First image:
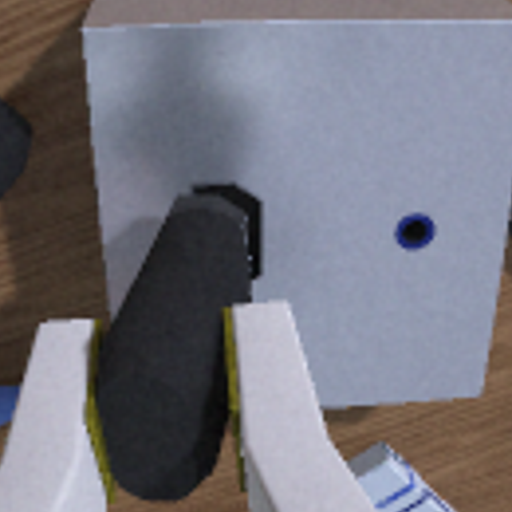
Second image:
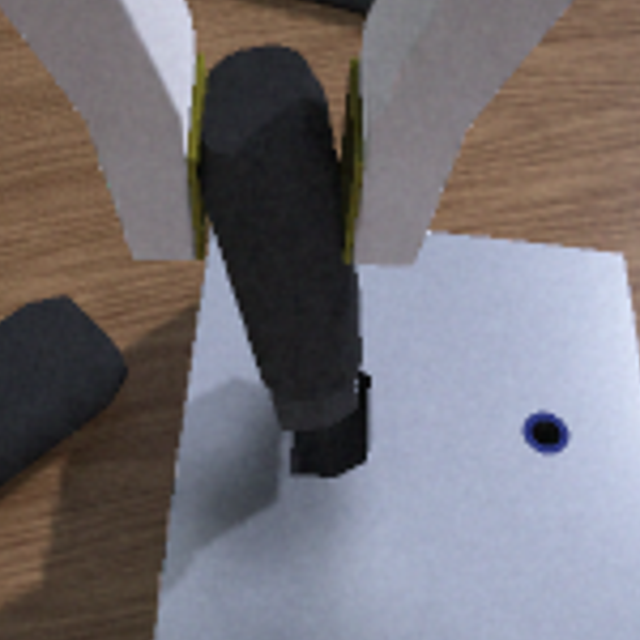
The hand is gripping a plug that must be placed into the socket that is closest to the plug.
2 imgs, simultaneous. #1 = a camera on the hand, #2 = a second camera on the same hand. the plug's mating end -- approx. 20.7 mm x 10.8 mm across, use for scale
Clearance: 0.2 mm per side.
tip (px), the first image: [216, 251]
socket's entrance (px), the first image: [228, 239]
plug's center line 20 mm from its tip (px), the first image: [193, 315]
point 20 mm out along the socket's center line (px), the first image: [234, 303]
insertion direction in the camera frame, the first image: [-0.09, -0.49, 0.87]
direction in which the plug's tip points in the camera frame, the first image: [0.11, -0.44, 0.89]
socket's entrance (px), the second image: [331, 414]
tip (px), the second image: [320, 370]
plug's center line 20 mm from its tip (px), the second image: [298, 276]
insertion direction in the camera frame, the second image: [0.00, 0.42, 0.91]
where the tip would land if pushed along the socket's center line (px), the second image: [317, 399]
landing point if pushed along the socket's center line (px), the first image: [215, 227]
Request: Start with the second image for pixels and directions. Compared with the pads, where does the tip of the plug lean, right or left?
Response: right
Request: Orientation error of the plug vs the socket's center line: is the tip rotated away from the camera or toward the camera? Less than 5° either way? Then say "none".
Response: none
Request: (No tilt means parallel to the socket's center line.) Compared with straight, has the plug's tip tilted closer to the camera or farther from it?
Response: Closer to the camera.
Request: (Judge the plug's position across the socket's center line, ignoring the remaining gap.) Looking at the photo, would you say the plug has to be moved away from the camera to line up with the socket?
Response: No
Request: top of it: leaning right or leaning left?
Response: left
